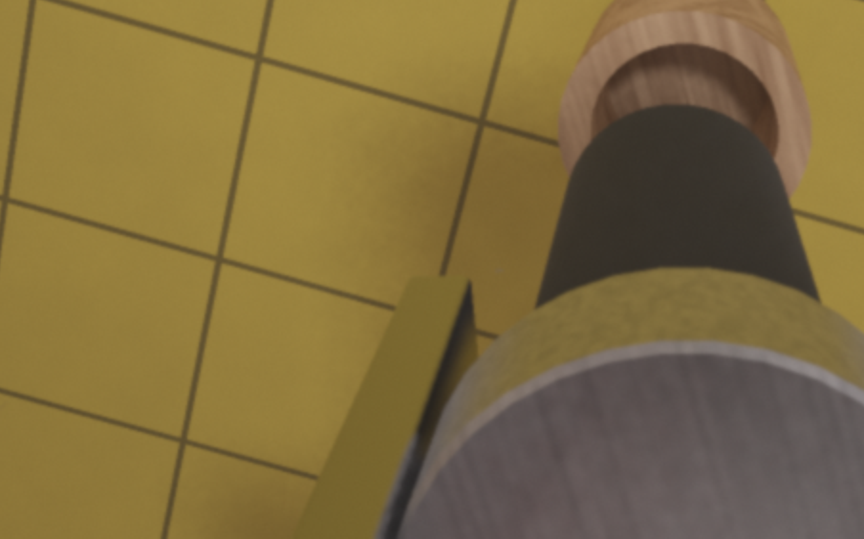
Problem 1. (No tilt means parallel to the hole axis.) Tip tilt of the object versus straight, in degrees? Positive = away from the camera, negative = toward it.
+2°
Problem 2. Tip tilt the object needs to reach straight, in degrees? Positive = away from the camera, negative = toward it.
-2°
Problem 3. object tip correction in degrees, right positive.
3
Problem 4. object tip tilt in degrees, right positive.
-3
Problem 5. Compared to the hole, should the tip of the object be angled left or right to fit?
Right.
